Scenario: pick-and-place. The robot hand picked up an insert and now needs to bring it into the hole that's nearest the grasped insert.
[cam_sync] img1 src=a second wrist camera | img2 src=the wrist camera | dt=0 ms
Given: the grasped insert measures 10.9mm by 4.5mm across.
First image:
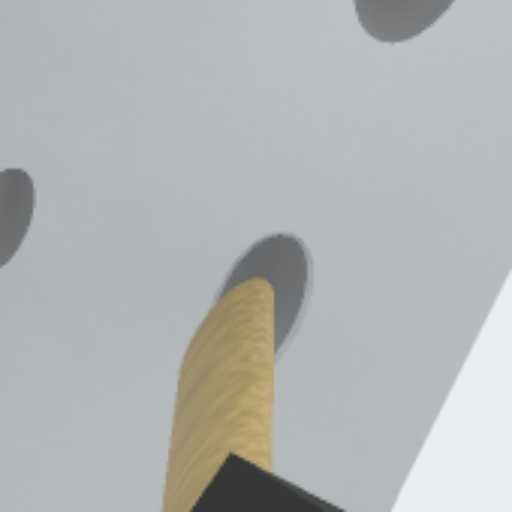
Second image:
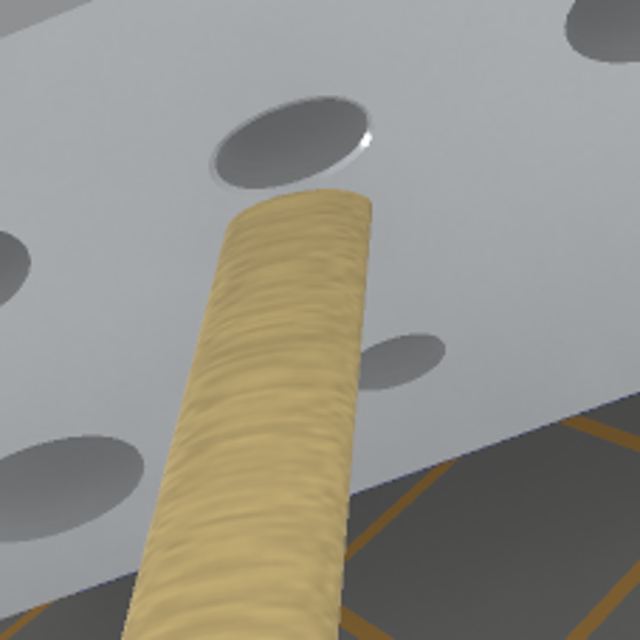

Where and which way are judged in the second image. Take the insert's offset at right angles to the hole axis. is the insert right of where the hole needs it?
yes
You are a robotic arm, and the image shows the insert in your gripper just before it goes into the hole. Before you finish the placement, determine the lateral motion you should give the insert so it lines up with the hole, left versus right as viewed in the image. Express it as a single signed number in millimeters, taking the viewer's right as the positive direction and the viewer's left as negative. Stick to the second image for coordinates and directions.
-1.7 mm
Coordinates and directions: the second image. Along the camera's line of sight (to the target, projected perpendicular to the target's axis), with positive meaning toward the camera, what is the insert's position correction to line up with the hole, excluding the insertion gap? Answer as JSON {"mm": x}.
{"mm": 2.3}
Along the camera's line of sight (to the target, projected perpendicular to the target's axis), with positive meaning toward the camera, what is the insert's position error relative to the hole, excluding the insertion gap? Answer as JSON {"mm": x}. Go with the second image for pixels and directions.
{"mm": -2.3}
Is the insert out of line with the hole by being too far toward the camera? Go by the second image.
No
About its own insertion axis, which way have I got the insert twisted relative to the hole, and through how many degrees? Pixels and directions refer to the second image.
Clockwise, through 8.9 degrees.
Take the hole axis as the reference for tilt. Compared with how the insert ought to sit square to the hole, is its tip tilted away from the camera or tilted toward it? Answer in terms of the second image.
Toward it
